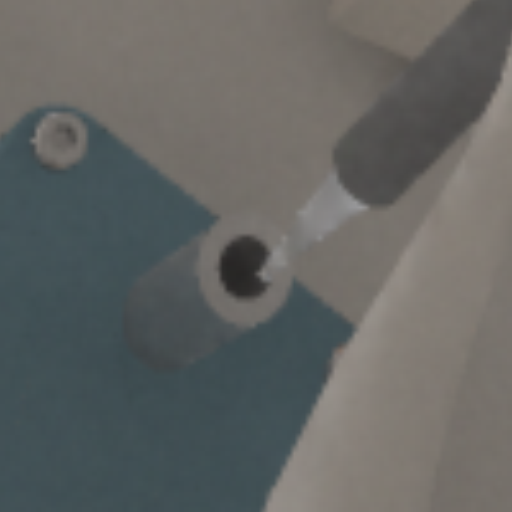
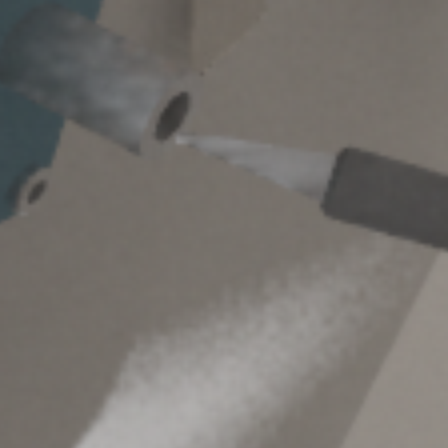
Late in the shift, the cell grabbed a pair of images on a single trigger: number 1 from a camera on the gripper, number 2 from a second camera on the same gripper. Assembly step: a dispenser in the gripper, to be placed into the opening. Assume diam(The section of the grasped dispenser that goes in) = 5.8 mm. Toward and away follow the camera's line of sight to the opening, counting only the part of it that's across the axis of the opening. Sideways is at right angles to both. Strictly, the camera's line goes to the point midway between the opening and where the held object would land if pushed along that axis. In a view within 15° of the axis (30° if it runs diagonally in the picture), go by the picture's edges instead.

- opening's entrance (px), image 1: x=246, y=267
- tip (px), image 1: x=263, y=275
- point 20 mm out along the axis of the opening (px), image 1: x=330, y=213
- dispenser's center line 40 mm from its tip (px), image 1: x=480, y=53
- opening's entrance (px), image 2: x=173, y=116
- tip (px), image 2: x=177, y=134
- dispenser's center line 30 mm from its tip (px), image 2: x=417, y=204
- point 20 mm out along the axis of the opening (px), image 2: x=315, y=189
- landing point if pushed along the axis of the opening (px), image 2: x=167, y=130
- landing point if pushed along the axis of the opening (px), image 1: x=257, y=278
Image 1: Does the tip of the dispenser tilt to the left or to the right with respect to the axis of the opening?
left
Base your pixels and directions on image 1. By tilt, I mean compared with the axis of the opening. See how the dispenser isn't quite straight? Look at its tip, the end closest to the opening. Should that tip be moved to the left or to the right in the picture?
Right
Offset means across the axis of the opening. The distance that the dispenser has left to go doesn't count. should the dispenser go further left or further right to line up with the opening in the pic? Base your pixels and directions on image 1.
further left
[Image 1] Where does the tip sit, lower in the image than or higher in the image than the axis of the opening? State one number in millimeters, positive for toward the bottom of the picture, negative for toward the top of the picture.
+0.9
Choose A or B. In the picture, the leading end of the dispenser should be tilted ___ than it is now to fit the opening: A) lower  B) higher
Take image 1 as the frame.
B
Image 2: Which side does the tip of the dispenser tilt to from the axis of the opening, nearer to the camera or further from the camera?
nearer
